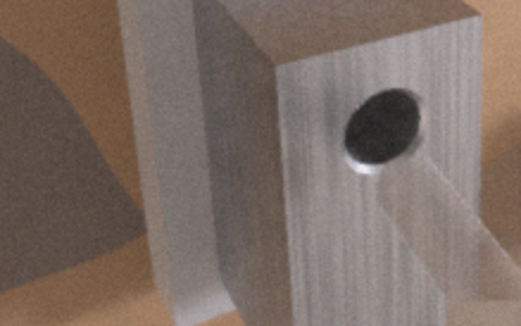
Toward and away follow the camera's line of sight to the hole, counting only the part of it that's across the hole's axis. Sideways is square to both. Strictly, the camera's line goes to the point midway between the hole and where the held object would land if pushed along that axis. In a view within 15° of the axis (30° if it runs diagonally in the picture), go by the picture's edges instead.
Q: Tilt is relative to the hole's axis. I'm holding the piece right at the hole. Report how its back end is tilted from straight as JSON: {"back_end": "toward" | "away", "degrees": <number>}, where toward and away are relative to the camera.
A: {"back_end": "away", "degrees": 14.8}

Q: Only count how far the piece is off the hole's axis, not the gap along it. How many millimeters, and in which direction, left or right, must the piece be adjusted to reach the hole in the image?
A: 2.5 mm, right

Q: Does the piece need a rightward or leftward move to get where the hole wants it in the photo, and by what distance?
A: Rightward, 2.5 mm
